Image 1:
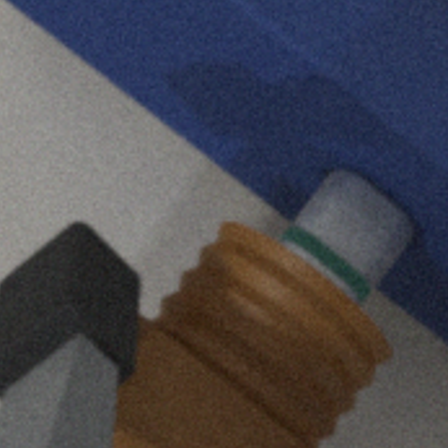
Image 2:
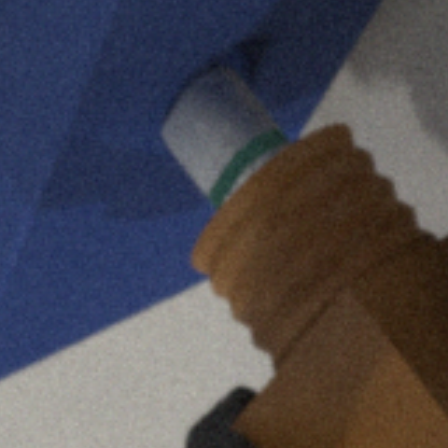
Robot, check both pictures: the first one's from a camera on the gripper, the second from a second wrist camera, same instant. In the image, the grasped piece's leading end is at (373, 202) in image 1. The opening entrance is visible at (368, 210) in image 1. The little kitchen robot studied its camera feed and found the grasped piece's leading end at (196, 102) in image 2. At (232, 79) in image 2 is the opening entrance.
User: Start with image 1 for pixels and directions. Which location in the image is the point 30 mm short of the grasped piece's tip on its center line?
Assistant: (206, 421)

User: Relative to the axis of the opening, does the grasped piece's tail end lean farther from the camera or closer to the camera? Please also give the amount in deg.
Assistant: Farther, 1°

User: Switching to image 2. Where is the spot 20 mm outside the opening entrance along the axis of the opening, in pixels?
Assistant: (347, 231)

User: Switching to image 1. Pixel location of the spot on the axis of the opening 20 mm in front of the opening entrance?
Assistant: (261, 348)

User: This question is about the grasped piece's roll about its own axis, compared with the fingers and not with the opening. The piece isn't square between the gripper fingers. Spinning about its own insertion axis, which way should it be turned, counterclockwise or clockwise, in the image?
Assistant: clockwise

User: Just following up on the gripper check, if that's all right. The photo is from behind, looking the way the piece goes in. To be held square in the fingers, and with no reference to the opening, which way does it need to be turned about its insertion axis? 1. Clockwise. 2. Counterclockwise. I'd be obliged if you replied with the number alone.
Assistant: 1

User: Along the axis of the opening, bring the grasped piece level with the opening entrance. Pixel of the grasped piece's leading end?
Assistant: (379, 195)

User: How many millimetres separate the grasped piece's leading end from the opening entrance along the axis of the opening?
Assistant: 1.0 mm

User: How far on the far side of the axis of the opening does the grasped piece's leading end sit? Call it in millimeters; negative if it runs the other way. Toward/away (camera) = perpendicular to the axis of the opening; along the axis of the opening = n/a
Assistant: -5.4

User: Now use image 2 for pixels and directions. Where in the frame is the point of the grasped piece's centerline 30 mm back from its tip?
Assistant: (378, 337)

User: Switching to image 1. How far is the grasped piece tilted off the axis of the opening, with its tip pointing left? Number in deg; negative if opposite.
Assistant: 0

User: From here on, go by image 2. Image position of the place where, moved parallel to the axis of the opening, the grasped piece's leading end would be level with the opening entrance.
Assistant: (190, 95)
